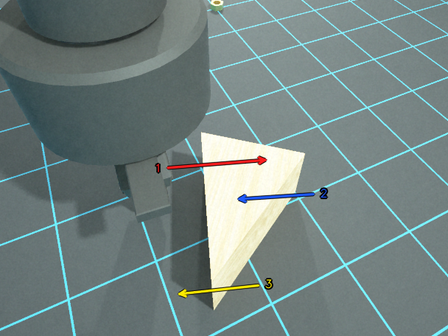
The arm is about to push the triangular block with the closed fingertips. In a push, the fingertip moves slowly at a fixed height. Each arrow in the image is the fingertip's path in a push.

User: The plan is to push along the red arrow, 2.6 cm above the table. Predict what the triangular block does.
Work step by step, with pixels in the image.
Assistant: The push goes from (168, 167) to (265, 160).
In the image, it goes mostly right.
The center of mass is at (239, 200). Projected to the push's height, it's at (240, 194).
The push's line passes above the center of mass.
Pushing right, above the center of mass, turns it clockwise.
Answer: It slides, and turns clockwise by about 55° (seen from above).
